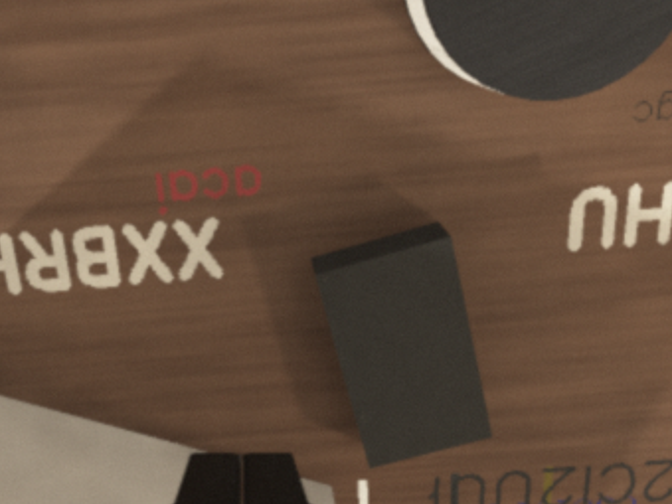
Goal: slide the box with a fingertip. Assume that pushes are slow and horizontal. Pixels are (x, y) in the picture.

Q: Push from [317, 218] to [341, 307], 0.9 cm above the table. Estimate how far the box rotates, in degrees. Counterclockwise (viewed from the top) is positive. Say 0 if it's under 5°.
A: 10
